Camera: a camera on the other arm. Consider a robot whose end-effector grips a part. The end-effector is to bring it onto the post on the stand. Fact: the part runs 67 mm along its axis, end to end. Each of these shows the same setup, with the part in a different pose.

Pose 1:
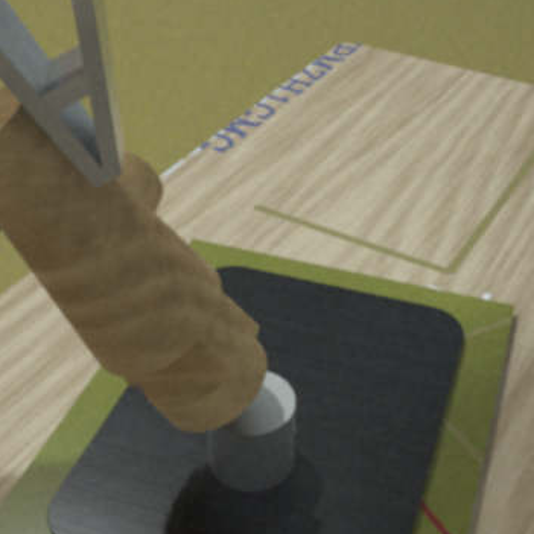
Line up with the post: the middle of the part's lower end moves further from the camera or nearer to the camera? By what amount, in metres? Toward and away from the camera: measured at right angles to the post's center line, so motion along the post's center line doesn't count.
0.001 m nearer
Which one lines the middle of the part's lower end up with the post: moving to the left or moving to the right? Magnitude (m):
0.007 m right
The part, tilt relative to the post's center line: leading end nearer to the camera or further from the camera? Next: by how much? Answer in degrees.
5° further

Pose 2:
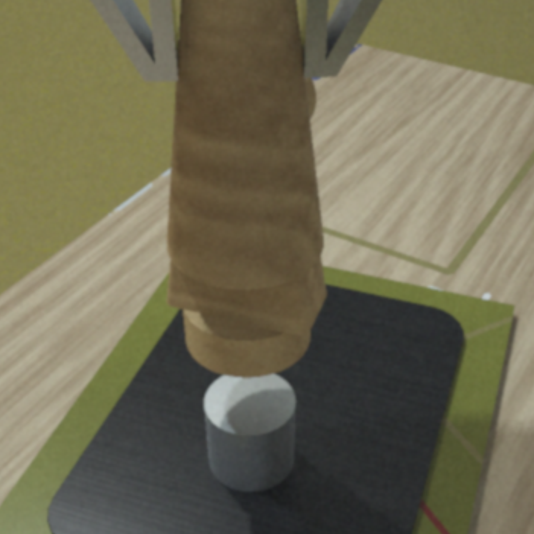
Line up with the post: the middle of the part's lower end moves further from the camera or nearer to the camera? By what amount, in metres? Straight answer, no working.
0.000 m
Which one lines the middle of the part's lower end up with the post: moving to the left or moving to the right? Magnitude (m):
0.000 m
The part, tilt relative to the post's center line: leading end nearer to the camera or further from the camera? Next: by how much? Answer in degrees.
0°

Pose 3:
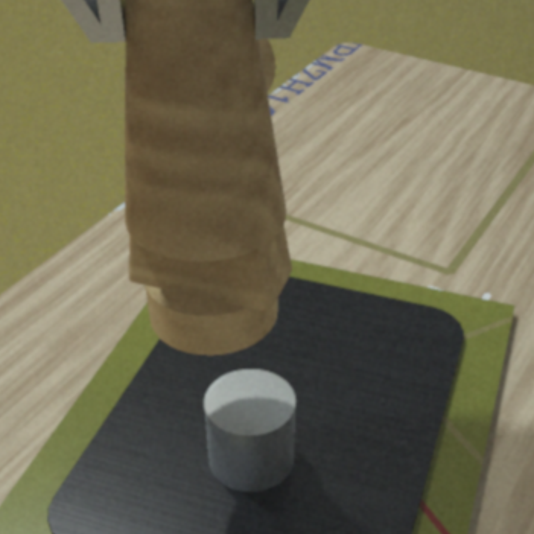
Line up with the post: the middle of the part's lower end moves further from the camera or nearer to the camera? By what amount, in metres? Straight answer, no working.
0.000 m
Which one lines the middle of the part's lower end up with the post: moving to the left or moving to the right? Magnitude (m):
0.006 m right
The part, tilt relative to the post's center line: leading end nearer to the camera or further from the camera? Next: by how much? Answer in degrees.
0°

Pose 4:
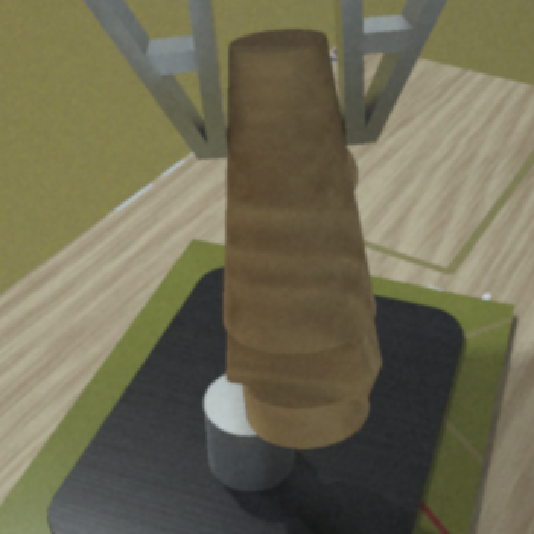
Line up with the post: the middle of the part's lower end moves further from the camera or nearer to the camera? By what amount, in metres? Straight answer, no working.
0.008 m further
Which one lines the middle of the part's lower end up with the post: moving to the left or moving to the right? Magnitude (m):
0.011 m left
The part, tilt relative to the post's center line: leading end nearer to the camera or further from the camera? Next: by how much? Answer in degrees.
10° nearer

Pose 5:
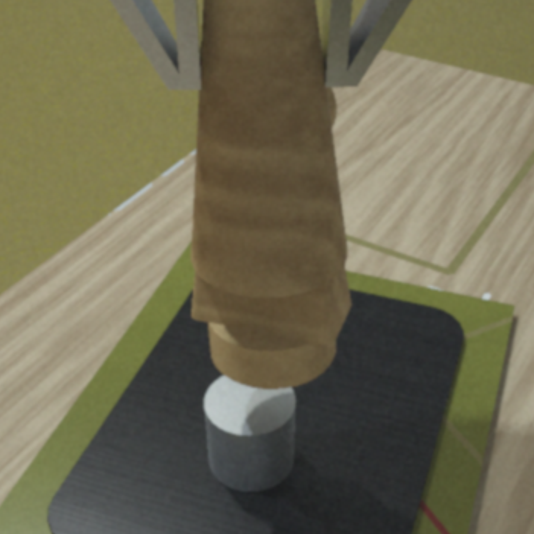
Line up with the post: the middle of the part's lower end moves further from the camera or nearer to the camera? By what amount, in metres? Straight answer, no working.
0.002 m further
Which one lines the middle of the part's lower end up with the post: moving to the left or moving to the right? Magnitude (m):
0.005 m left
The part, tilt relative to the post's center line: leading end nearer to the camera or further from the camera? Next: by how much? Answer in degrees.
3° nearer

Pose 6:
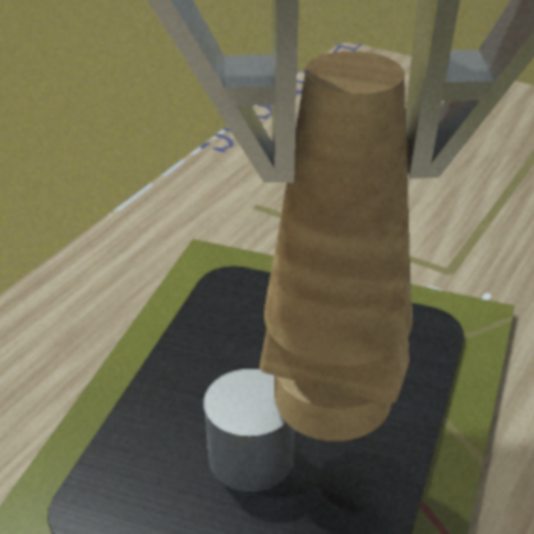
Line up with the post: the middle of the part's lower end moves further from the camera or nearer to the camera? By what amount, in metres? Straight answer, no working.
0.001 m further
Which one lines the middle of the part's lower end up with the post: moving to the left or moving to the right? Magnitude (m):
0.016 m left
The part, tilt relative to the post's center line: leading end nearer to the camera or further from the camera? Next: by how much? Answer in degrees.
0°

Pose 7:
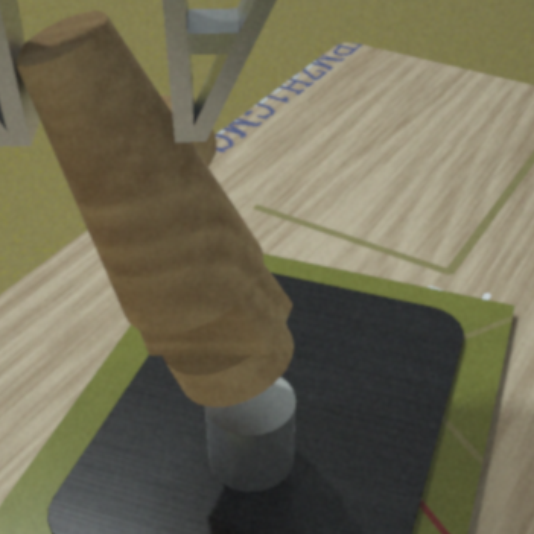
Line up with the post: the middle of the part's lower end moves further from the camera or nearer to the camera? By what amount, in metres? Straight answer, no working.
0.000 m
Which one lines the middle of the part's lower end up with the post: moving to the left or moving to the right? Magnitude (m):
0.002 m right
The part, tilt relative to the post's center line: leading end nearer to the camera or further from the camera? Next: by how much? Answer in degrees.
0°

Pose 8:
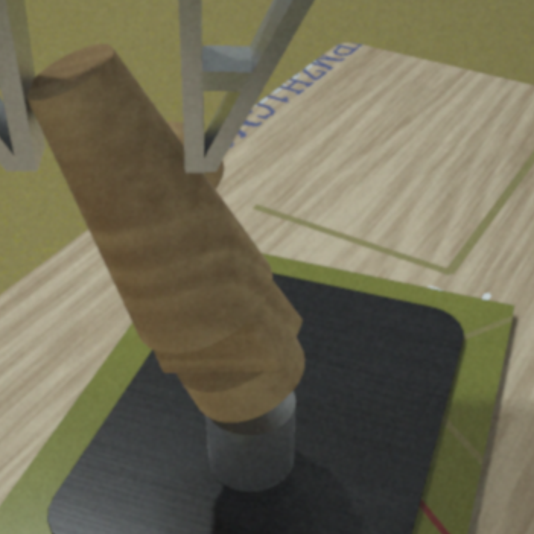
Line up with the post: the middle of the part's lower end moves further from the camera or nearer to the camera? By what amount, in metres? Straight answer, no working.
0.000 m
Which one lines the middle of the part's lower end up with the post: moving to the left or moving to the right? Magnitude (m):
0.000 m
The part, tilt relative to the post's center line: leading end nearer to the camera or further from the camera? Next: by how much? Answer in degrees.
0°
